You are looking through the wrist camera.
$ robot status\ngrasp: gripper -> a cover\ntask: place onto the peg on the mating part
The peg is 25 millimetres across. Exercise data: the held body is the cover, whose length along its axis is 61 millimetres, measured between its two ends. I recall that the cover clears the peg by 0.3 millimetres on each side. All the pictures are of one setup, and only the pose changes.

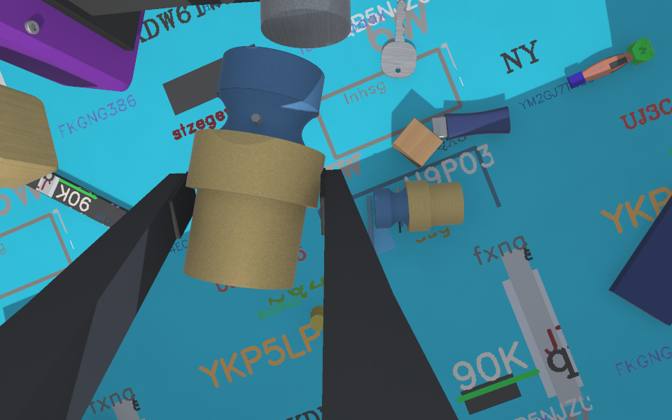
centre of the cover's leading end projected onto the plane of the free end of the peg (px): (274, 37)

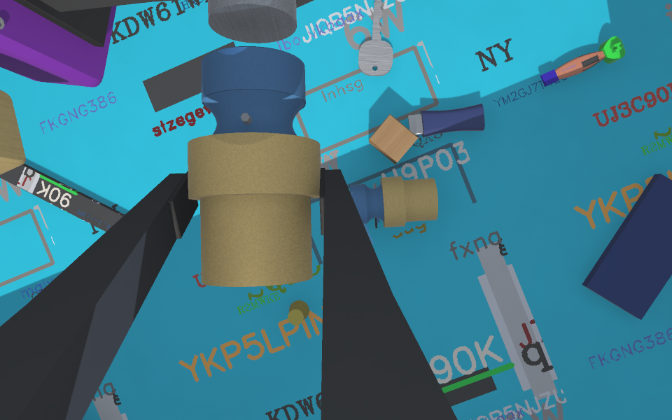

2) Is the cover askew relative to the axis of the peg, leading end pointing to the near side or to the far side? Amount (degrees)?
0°
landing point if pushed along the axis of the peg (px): (253, 25)

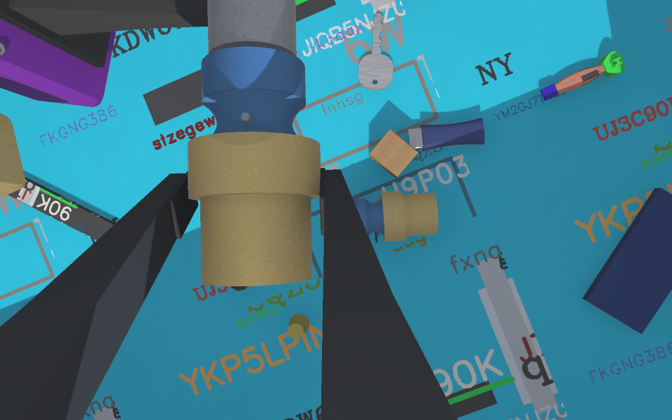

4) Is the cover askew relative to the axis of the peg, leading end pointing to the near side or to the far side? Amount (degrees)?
0°
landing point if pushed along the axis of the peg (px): (254, 59)

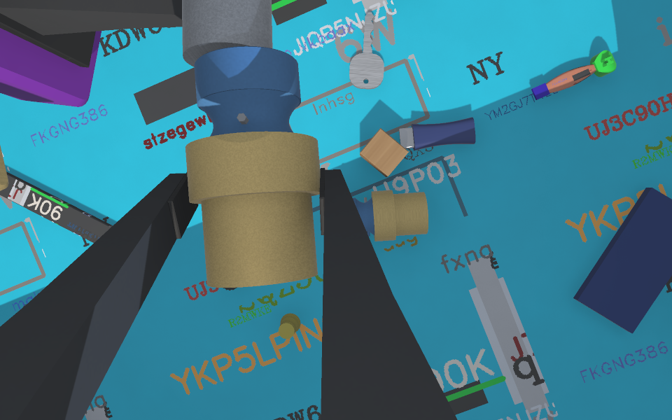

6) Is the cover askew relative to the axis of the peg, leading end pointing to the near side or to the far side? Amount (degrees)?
far side, 1°
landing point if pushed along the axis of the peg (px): (247, 60)

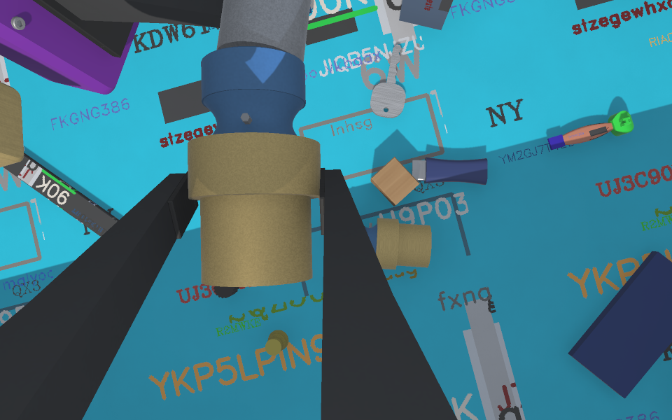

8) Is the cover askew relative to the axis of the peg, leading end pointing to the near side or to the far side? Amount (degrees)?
near side, 2°
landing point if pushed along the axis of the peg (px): (255, 58)

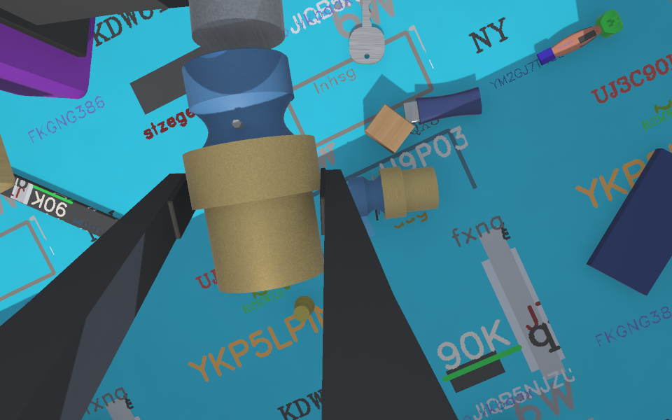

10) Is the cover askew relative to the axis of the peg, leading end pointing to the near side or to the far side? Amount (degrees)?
near side, 2°
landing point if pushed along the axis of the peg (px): (234, 41)

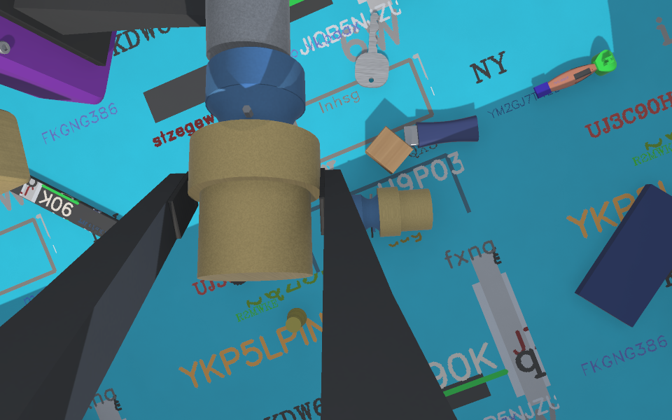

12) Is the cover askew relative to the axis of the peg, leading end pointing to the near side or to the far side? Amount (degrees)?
far side, 11°
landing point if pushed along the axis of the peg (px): (256, 58)

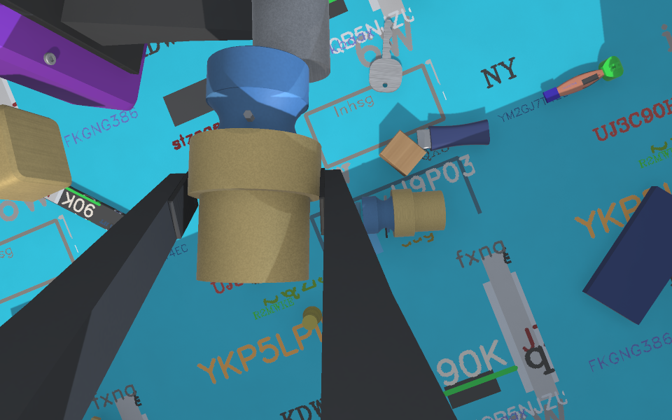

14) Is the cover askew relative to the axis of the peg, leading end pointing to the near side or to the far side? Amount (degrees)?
far side, 3°
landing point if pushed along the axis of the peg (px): (258, 55)
